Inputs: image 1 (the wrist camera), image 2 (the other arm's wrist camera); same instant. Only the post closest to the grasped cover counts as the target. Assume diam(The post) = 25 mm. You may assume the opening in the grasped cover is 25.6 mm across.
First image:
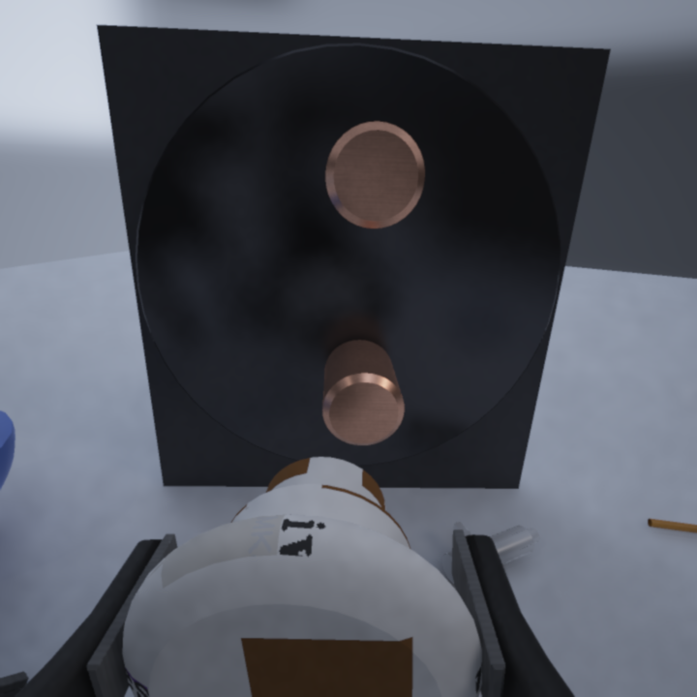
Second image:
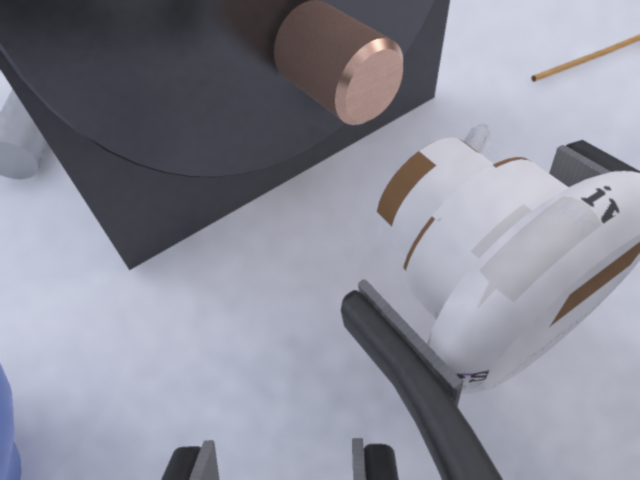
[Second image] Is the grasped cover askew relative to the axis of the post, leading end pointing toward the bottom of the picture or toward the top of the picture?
up
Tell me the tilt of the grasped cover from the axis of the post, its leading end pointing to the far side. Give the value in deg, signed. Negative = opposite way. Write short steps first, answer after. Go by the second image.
Leading end at [422, 188]
30 mm back along its center line: [515, 270]
If it were straight, that would be at [522, 264]
The difference has a component of 1.8 px to the near side
At about 1.09 px/mm, that's 1.8 / 1.09 = 1.7 mm
Its back end leans asin(1.7 / 30) = 3° that way, so its leading end points to the far side
Final answer: 3
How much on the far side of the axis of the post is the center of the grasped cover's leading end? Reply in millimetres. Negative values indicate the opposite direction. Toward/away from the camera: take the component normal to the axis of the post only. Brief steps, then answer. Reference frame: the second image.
The second image: leading end at [422, 188], post at [374, 87]
The first image: leading end at [324, 507], post at [363, 413]
Let g be the gap along the axis, d the offset away from the second image's camera, and s the offset downward in the second image
s ≈ 14.0 mm
In the second image it looks 23.3 mm out along the axis: 0.8 g + 0.6 d - 0.04 s = 23.3
In the first image it looks -12.2 mm across the axis (right is positive): 0.54 d - 0.84 s = -12.2
Solving: g = 30.4 mm, d = -0.8 mm
Final answer: -0.8
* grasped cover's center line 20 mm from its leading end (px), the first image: [314, 577]
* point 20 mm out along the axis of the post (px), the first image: [368, 452]
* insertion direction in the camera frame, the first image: [-0.03, -0.36, 0.93]
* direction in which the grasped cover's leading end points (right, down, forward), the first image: [0.05, -0.35, 0.93]
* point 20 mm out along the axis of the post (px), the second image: [427, 121]
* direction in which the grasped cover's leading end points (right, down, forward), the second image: [-0.55, -0.64, 0.54]
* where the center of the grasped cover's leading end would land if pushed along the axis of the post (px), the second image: [344, 129]
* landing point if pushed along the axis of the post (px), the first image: [327, 438]
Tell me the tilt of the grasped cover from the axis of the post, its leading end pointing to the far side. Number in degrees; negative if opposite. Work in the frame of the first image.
0
